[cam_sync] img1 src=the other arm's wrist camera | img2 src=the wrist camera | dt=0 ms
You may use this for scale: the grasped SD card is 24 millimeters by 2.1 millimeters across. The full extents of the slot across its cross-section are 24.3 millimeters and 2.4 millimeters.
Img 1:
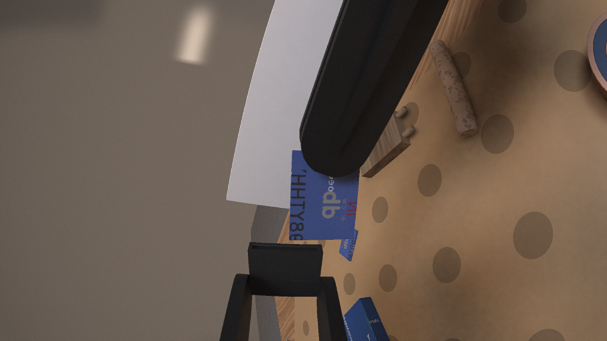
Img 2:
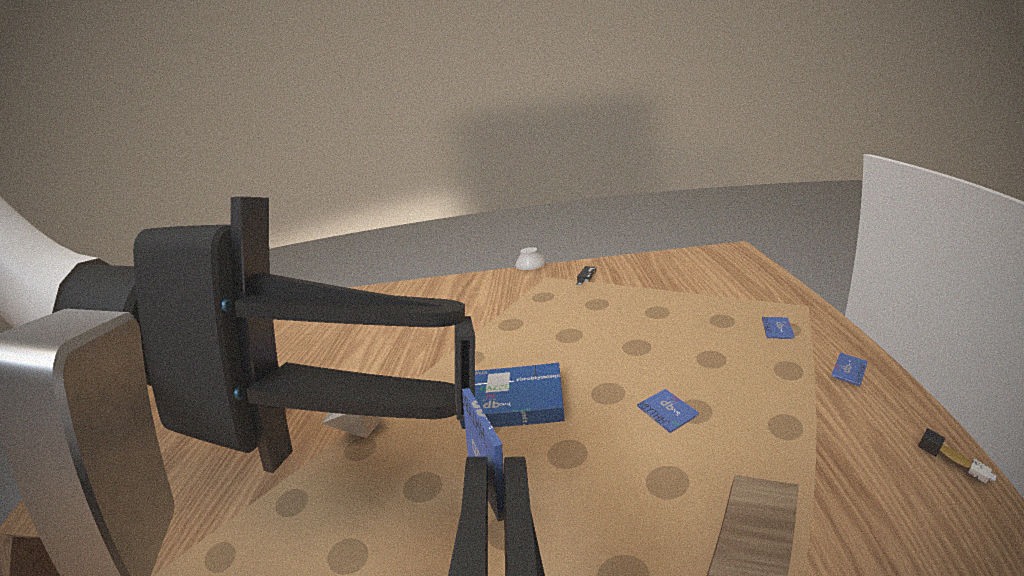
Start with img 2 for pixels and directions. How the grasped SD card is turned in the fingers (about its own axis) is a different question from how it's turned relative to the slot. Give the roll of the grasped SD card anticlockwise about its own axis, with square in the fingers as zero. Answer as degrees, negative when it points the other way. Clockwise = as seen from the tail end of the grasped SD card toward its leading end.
2.7

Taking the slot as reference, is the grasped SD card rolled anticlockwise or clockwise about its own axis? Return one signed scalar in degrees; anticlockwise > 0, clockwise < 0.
3.9

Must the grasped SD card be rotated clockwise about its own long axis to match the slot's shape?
yes

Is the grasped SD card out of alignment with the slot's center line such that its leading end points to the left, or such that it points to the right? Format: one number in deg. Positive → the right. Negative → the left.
-10.0

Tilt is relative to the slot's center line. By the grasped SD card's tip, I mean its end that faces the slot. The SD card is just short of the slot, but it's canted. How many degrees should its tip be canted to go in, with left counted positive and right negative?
-10.0°

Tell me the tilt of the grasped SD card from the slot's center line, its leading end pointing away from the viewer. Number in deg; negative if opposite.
-1.1

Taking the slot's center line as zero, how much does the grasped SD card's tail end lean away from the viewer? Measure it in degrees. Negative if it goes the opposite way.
1.1

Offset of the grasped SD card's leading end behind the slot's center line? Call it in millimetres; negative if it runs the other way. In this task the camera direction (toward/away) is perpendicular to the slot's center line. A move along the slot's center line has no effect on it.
13.1

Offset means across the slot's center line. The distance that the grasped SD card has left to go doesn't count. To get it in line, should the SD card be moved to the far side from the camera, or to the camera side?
To the camera side, 13.1 mm.
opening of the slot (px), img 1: (285,247)
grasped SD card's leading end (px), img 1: (321,239)
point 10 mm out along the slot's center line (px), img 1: (286,224)
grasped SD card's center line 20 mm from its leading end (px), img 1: (325,186)
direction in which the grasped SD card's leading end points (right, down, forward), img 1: [-0.05, 0.99, 0.10]
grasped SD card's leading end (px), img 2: (468,423)
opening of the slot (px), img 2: (465,379)
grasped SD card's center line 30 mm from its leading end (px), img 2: (497,480)
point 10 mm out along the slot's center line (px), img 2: (467,393)
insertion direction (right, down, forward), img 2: [-0.15, -0.15, 0.98]
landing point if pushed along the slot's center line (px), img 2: (467,417)
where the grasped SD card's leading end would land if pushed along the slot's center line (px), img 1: (320,247)

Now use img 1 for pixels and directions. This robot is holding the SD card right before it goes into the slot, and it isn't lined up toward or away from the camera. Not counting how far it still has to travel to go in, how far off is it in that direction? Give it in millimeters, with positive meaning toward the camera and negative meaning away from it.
-1.7 mm

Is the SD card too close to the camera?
No.
